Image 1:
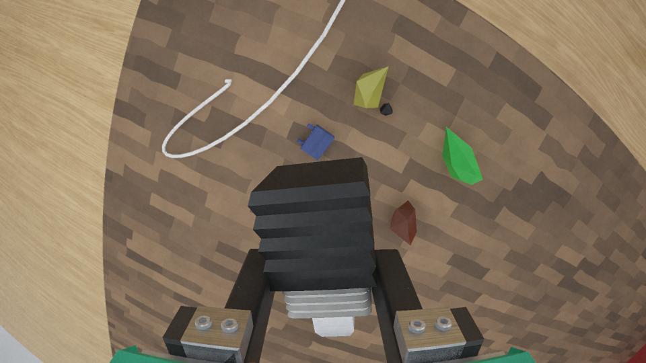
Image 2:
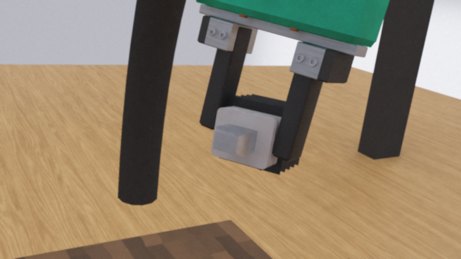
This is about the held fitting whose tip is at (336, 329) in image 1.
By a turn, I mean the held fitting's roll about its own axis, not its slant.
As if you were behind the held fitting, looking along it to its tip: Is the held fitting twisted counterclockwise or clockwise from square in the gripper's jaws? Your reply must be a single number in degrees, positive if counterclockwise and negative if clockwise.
-6

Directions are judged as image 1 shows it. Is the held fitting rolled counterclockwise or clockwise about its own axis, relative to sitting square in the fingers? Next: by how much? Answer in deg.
clockwise, 6°

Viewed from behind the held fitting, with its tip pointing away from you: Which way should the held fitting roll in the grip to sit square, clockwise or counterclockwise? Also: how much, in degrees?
counterclockwise, 6°
